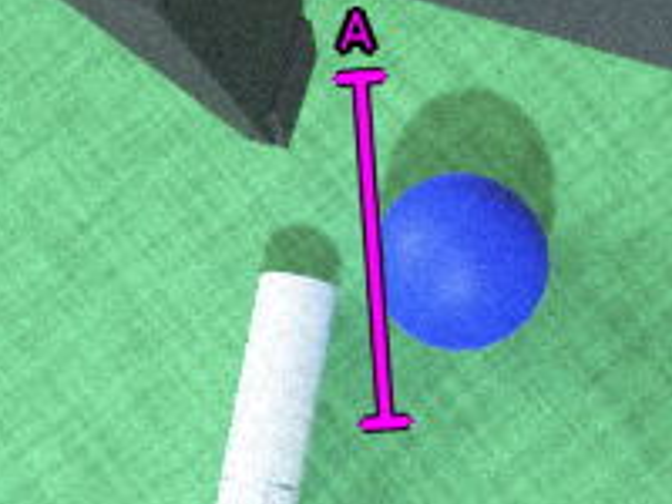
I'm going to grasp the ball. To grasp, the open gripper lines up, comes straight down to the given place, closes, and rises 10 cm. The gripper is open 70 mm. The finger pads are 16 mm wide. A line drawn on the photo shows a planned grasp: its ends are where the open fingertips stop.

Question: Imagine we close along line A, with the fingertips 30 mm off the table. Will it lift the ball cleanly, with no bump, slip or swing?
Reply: No
